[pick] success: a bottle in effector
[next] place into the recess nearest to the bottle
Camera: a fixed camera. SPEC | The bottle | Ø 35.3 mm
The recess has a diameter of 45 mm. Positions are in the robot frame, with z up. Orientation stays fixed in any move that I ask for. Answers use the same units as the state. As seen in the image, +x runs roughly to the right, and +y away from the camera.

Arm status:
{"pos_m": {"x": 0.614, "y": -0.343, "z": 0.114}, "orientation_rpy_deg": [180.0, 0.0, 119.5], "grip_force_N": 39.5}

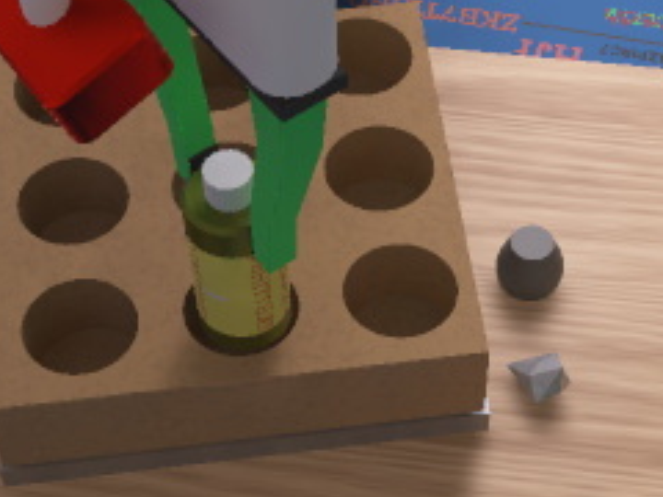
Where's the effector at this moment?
{"x": 0.614, "y": -0.343, "z": 0.114}
